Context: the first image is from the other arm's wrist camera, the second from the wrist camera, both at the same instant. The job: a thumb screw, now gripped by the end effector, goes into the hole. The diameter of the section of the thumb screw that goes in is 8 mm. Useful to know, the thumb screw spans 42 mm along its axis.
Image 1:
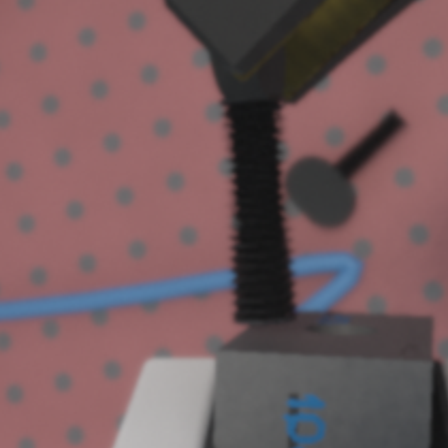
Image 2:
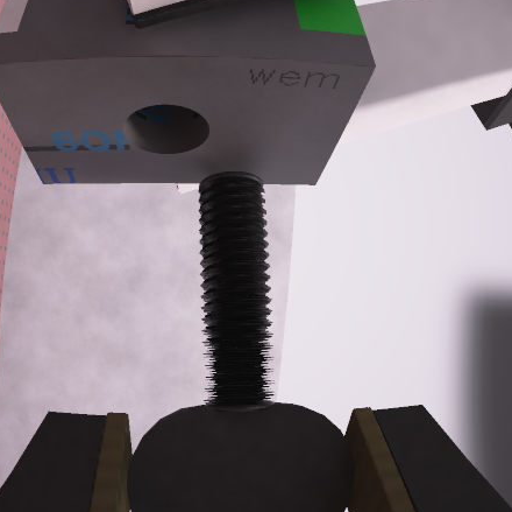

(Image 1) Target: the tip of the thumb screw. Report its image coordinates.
[265, 320]

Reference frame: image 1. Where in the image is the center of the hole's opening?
[341, 329]

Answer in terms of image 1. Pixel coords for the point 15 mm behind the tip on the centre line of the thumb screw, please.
[257, 192]

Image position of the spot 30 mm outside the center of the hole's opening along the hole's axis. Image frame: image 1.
[350, 85]

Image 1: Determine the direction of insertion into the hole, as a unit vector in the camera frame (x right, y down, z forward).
[-0.03, 1.00, 0.08]

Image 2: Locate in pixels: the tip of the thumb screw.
[231, 184]

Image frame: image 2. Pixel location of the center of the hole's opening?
[166, 131]

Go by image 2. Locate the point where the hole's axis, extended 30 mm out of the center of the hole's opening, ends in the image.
[161, 436]

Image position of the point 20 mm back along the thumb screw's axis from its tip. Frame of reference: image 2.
[238, 355]

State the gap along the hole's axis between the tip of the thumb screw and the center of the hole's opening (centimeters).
0.2

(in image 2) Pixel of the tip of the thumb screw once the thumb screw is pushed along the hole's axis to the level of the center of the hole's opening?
[230, 171]

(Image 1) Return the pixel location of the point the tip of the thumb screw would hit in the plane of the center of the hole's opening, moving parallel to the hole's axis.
[265, 335]

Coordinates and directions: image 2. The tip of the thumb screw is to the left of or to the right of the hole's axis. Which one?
Right

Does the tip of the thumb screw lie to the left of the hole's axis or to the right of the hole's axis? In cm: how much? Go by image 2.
0.7 cm right

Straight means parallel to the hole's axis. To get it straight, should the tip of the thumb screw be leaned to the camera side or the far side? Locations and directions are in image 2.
Lean it 5° to the far side.

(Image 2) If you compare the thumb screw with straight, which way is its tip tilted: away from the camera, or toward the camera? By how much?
Toward the camera, 5 degrees

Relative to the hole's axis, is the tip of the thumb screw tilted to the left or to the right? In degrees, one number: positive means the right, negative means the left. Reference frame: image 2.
-1

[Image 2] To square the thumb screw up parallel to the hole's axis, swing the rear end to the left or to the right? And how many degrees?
1° left

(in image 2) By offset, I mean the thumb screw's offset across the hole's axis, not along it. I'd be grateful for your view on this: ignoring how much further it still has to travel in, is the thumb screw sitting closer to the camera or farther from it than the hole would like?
farther

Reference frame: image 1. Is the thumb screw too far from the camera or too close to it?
Too close to the camera, by 6 mm.

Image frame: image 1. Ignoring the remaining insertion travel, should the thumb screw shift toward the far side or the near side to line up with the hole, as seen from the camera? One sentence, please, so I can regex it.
It should shift toward the far side.
